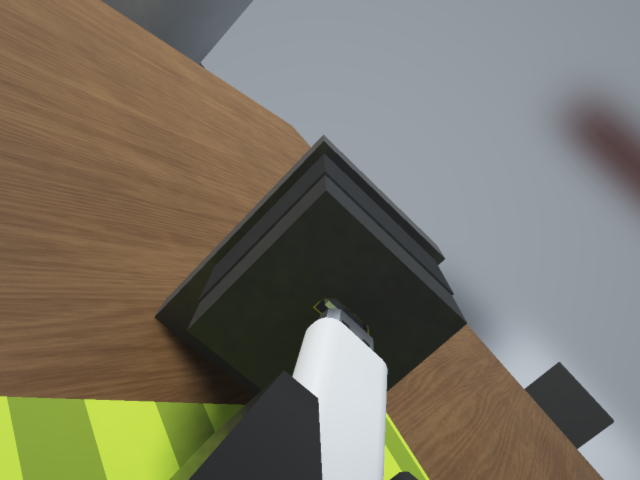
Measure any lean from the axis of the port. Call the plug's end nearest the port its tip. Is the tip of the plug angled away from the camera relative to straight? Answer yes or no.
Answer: no

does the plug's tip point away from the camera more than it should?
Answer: no

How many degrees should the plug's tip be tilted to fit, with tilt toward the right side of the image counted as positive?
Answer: -8°

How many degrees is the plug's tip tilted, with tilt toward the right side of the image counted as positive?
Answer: 8°

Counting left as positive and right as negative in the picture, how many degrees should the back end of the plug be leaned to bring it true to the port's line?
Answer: -8°

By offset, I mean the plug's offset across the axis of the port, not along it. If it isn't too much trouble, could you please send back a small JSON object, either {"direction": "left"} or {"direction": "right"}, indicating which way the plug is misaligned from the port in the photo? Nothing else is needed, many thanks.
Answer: {"direction": "right"}

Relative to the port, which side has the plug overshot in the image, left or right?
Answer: Right

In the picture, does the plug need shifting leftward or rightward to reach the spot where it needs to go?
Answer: It needs shifting leftward.
